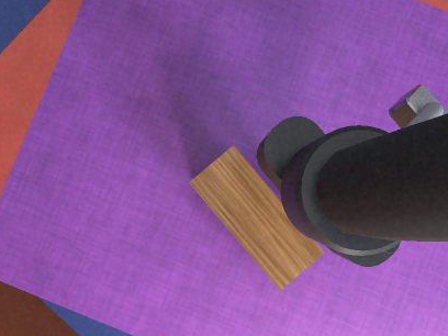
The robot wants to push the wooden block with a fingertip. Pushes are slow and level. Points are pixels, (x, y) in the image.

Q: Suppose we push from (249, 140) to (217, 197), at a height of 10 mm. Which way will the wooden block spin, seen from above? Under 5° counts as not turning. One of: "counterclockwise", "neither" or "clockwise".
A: counterclockwise
